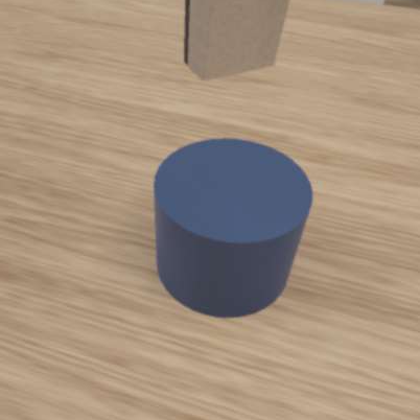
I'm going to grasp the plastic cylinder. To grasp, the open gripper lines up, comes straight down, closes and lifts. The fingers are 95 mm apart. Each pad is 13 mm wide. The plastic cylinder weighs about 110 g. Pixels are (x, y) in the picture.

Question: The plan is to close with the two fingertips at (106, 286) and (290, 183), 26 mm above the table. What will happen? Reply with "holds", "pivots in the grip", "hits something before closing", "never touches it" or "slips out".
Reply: holds
